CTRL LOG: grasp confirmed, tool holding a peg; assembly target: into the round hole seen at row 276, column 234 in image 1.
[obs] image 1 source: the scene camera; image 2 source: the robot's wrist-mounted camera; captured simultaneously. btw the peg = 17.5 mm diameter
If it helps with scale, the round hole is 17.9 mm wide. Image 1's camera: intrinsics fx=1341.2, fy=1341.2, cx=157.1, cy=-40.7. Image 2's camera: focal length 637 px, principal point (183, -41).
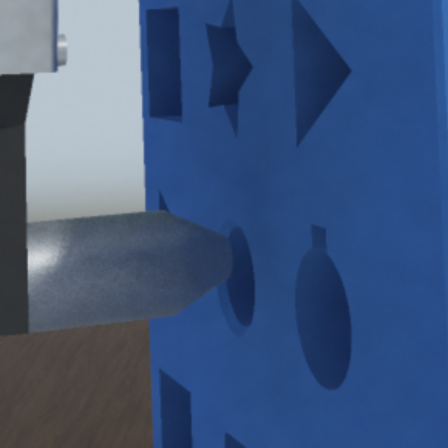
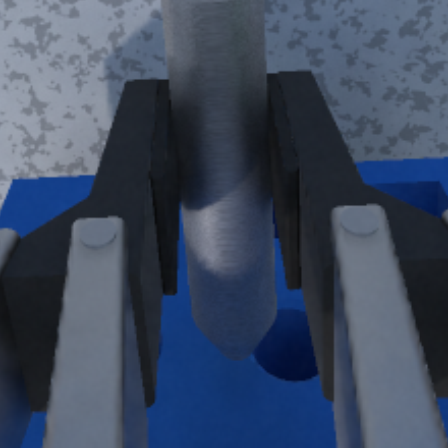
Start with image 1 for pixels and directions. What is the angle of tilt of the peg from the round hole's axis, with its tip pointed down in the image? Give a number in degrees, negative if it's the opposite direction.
-1.1

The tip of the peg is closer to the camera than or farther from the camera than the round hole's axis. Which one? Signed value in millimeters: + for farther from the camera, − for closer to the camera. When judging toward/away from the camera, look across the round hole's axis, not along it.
-12.9

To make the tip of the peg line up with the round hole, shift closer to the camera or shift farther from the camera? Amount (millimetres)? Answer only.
12.9 mm farther

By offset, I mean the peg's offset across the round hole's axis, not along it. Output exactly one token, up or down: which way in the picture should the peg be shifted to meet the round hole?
down

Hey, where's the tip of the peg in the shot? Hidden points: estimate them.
(225, 256)

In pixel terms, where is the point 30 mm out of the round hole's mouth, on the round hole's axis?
(71, 291)

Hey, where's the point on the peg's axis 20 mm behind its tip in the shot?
(112, 268)

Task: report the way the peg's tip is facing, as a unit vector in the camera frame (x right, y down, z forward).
[0.95, -0.03, 0.30]

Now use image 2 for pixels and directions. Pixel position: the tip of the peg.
(236, 344)

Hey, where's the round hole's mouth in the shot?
(290, 337)

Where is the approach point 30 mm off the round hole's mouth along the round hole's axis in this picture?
(288, 229)

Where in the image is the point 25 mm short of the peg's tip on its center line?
(229, 249)

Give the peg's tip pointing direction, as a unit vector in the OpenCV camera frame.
[0.08, 0.94, 0.32]

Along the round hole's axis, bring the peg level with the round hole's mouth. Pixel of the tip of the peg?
(237, 364)

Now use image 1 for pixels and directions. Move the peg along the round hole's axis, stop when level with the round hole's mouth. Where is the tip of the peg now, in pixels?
(257, 253)

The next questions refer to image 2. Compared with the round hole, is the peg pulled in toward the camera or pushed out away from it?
Pulled in
